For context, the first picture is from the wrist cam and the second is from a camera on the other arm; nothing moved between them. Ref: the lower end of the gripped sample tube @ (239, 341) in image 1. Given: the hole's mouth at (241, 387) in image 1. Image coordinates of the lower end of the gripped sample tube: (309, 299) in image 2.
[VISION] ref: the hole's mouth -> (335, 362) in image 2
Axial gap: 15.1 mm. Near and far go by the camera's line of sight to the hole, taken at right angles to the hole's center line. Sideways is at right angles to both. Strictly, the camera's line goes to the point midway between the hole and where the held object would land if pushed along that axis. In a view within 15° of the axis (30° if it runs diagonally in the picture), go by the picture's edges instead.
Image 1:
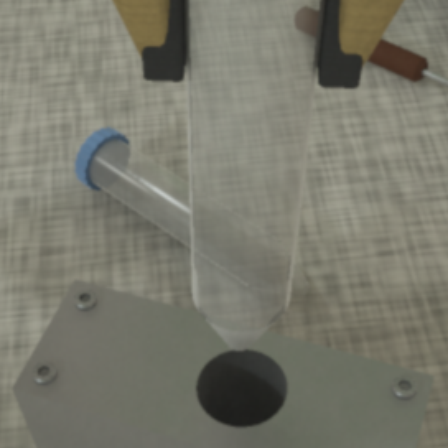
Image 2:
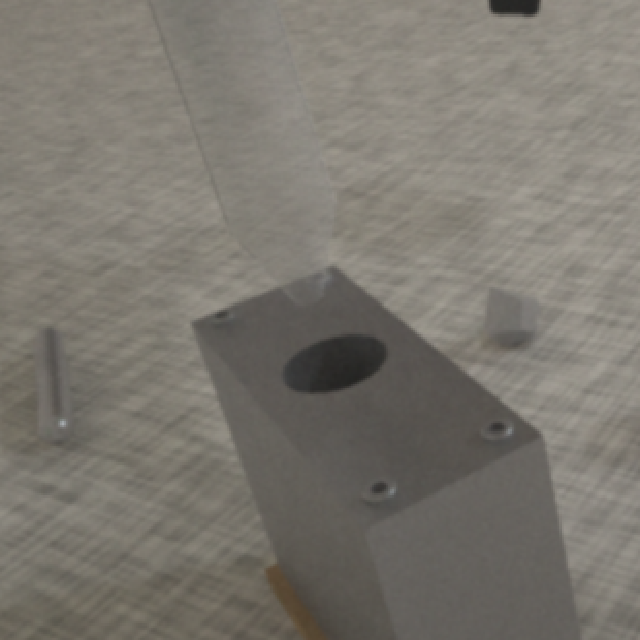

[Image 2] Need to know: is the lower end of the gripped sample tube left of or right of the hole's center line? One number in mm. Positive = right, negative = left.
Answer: -1

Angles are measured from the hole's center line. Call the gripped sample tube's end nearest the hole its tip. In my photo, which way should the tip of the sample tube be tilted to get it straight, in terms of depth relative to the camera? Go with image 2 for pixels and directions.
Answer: Away from the camera

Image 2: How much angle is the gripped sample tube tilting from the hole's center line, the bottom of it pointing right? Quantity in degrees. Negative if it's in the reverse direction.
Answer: 1

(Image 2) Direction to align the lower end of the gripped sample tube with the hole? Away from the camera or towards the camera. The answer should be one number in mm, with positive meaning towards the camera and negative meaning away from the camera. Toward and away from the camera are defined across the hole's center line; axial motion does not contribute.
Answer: -1

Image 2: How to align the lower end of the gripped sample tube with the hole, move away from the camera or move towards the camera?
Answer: Away
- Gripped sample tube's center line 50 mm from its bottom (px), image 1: (247, 165)
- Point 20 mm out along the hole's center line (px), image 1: (240, 334)
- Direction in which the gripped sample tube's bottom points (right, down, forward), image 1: [0.00, 0.60, 0.80]
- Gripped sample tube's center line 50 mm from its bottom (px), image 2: (222, 29)
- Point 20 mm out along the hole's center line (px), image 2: (308, 271)
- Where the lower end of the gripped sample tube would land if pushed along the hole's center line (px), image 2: (329, 367)
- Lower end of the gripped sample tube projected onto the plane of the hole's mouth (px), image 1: (240, 380)

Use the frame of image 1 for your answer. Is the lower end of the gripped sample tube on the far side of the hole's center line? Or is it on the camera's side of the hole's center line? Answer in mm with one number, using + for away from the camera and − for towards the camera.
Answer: 2
